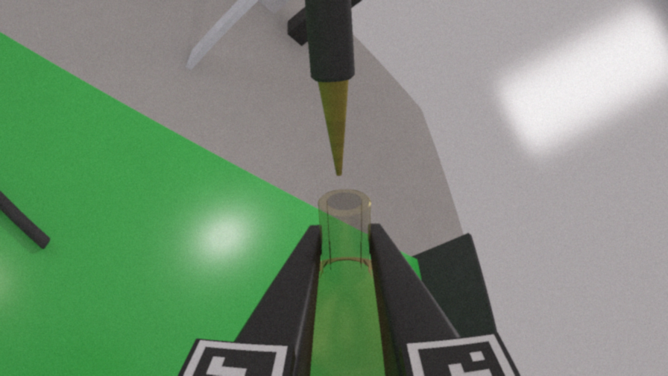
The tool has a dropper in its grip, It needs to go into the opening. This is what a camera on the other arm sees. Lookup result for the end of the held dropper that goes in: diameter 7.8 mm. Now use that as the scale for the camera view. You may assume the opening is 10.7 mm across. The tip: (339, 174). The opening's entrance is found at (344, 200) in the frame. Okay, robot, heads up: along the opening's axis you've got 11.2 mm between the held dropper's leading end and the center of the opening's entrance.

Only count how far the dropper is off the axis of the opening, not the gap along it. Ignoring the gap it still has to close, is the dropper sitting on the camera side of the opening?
Yes

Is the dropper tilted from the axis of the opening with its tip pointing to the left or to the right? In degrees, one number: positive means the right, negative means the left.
1.6

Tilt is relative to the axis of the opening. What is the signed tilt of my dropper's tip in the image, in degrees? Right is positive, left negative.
1.6°

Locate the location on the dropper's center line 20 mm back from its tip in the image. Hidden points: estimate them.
(334, 103)

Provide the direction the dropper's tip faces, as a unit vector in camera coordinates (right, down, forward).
[0.06, 0.89, 0.46]

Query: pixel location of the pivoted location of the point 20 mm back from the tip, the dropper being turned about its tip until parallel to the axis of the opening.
(336, 103)

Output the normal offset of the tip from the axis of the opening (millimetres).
5 mm

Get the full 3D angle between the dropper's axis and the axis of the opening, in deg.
1.8 deg
